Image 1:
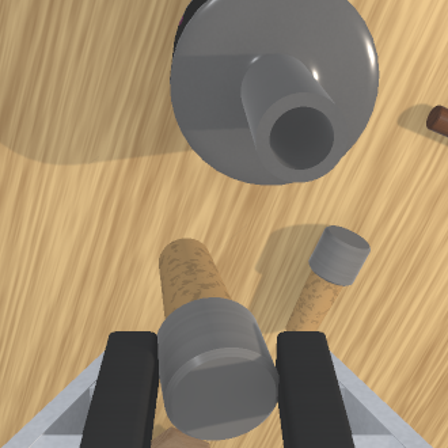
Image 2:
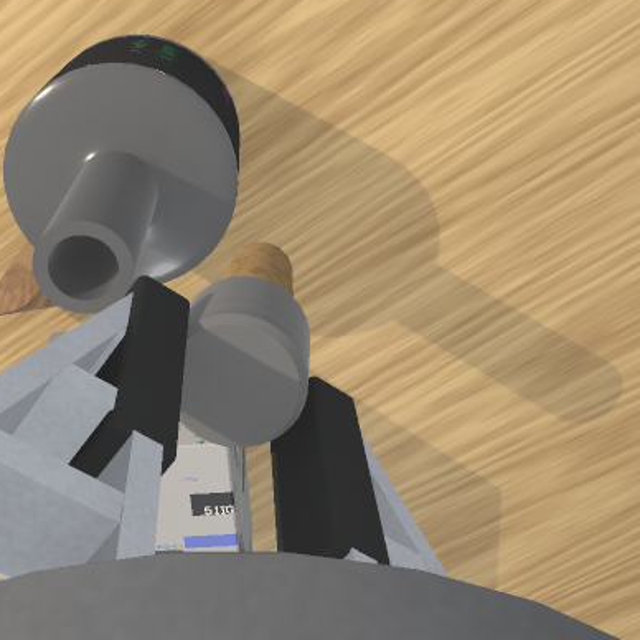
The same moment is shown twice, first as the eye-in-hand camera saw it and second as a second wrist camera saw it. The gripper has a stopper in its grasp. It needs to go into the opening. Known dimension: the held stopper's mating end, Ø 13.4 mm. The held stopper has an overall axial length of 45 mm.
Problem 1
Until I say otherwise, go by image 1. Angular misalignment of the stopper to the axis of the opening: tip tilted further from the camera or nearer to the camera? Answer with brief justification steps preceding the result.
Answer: Tip at (184, 261)
30 mm back along its center line: (208, 343)
If it were straight, that would be at (184, 339)
The difference has a component of 9.8 px further from the camera
At about 4.81 px/mm, that's 9.8 / 4.81 = 2.0 mm
Its back end leans asin(2.0 / 30) = 4° that way, so its tip points nearer to the camera
=> nearer
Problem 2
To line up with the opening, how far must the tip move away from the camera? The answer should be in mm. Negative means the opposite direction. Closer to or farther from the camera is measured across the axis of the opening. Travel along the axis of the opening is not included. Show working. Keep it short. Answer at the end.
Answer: Image 1: tip at (184, 261), opening at (301, 138)
Image 2: tip at (261, 272), opening at (83, 268)
Let g be the gap along the axis, d the offset away from image 1's camera, and s the offset to the right in image 1
s ≈ -29.6 mm
In image 1 it looks 11.1 mm out along the axis: 0.33 g + 0.9 d + 0.29 s = 11.1
In image 2 it looks -11.7 mm out along the axis: 0.46 g - 0.89 d + 0.03 s = -11.7
Solving: g = 11.0 mm, d = 17.8 mm
=> -17.8
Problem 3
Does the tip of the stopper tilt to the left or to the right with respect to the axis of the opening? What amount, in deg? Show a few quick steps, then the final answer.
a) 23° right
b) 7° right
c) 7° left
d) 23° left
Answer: Tip at (184, 261)
30 mm back along its center line: (208, 343)
If it were straight, that would be at (184, 339)
The difference has a component of 22.3 px to the right
At about 5.68 px/mm, that's 22.3 / 5.68 = 3.9 mm
Its back end leans asin(3.9 / 30) = 7° that way, so its tip points to the left
=> c
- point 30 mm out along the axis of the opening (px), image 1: (327, 188)
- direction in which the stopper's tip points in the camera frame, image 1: [-0.18, -0.48, 0.86]
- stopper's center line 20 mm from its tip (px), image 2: (251, 313)
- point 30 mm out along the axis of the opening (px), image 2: (48, 347)
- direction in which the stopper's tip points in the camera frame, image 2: [0.11, -0.29, 0.95]
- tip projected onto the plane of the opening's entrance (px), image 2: (260, 247)
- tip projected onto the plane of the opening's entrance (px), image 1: (185, 239)
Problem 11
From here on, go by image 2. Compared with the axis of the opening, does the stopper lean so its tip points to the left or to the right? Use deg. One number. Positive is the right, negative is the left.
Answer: 7
